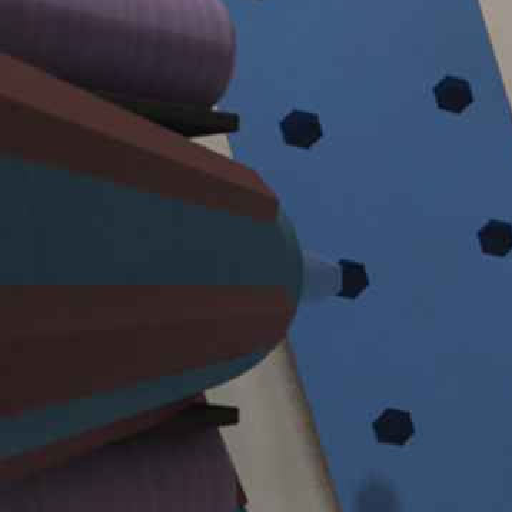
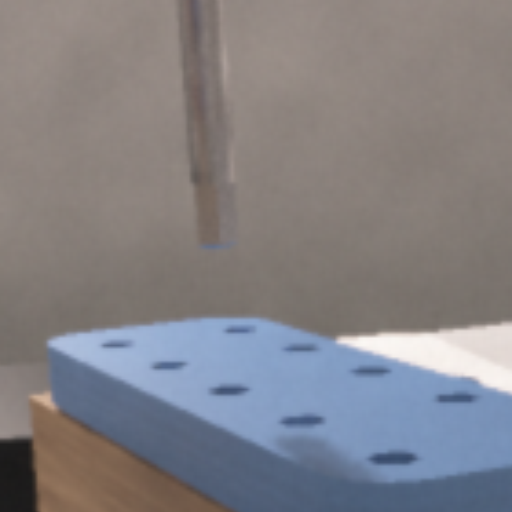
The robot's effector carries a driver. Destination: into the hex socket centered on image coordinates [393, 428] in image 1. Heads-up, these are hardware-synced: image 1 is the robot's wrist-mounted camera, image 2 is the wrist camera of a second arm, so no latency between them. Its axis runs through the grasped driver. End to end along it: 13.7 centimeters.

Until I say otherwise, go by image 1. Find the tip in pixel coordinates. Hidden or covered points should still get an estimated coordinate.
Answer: (319, 278)
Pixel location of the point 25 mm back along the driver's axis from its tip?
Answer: (280, 277)
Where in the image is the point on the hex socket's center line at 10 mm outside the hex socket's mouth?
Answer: (388, 433)
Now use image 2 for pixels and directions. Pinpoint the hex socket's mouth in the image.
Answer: (302, 420)
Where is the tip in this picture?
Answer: (218, 244)
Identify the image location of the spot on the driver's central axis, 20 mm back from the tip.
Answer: (208, 116)
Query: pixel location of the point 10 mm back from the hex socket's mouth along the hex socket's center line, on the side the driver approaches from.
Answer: (300, 355)
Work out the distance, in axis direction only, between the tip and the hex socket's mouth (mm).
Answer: 24.2 mm
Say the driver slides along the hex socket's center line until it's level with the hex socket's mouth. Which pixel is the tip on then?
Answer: (224, 392)
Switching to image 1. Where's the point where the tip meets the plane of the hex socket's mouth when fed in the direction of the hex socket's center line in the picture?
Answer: (342, 288)
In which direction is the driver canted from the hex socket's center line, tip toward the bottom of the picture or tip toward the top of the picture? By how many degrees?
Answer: Up, 4°
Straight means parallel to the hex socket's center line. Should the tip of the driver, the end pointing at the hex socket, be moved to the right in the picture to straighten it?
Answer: No
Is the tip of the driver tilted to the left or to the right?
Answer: The tip is tilted to the right.
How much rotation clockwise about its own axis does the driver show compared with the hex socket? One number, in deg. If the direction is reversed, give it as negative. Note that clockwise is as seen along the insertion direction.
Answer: 17
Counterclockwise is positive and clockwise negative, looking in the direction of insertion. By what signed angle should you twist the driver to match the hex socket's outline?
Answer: +17°
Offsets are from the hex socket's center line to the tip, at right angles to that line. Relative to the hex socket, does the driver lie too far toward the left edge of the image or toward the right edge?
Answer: It lies too far toward the left edge.
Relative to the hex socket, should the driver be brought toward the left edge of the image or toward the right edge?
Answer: It should be brought toward the right edge.
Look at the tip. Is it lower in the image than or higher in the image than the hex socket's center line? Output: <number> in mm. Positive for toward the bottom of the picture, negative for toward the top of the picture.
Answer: -24.7
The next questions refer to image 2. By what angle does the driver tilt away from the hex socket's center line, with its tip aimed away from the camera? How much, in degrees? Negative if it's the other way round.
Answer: 4
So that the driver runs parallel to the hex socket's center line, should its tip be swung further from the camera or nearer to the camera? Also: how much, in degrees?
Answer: Nearer, 4°
